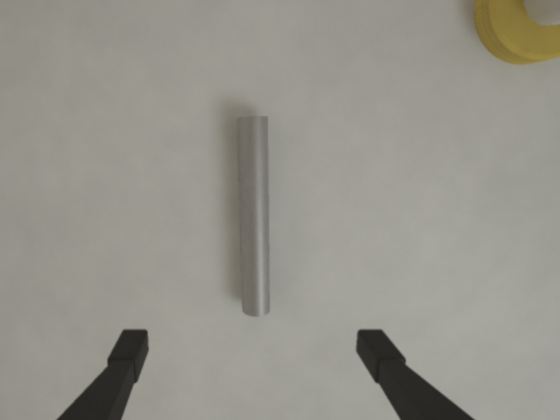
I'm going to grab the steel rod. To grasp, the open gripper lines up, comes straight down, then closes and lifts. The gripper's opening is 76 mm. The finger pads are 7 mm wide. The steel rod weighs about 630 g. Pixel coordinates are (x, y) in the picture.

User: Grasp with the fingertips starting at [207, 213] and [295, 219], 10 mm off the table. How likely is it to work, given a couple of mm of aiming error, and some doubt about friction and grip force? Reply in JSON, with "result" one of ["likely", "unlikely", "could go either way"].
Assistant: {"result": "likely"}
